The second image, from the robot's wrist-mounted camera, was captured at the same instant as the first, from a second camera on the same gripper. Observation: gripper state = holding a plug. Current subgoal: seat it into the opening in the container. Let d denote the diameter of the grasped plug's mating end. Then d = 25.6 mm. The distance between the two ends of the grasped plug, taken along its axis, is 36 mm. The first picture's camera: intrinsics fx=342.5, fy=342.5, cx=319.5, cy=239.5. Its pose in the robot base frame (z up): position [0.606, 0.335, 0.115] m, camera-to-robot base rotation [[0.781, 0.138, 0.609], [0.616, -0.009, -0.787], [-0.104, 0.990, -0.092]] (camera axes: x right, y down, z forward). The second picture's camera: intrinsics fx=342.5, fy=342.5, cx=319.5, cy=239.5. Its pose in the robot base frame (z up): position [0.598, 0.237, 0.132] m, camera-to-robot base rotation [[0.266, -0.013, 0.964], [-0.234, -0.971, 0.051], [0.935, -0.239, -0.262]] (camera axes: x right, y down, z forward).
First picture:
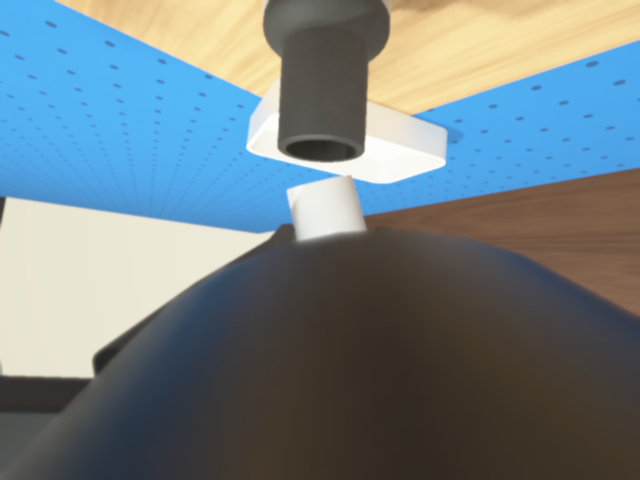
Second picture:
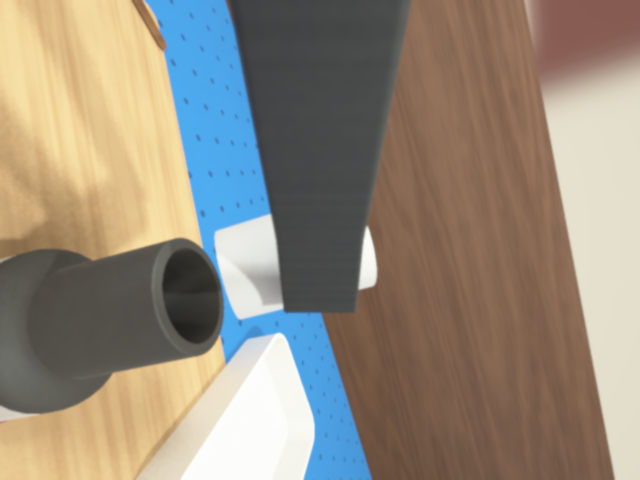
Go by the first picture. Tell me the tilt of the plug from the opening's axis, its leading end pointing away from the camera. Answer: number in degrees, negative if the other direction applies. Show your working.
If it were straight, the plug would be seen about 78° from end-on
It's seen about 87° from end-on
Its back end leans 87 - 78 = 9° farther from the camera, so its leading end points closer to the camera
Answer: -9

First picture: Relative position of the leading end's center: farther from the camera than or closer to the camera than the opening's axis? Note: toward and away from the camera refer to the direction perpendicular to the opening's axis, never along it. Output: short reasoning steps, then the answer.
The first picture: leading end at (319, 182), opening at (321, 151)
The second picture: leading end at (229, 274), opening at (194, 294)
Let g be the gap along the axis, d the offset away from the first picture's camera, and s the offset to the right in the first picture
s ≈ -0.2 mm
In the first picture it looks 10.9 mm out along the axis: 0.96 g + 0.29 d = 10.9
In the second picture it looks -3.0 mm across the axis (down is positive): 0.78 d - 0.63 s = -3.0
Solving: g = 12.6 mm, d = -4.0 mm
Answer: closer

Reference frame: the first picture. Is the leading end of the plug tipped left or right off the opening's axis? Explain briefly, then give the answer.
Leading end at (319, 182)
10 mm back along its center line: (325, 209)
If it were straight, that would be at (317, 210)
The difference has a component of 7.6 px right
At about 2.77 px/mm, that's 7.6 / 2.77 = 2.7 mm
Its back end leans asin(2.7 / 10) = 16° that way, so its leading end points left
Answer: left
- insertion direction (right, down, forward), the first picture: [0.04, -1.00, 0.04]
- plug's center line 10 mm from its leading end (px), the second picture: (266, 264)
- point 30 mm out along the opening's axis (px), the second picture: (296, 270)
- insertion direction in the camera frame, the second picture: [-0.95, 0.24, 0.19]
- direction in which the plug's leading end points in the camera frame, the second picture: [-0.96, 0.27, -0.13]
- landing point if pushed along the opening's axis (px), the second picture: (187, 285)
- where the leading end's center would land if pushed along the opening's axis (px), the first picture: (320, 148)
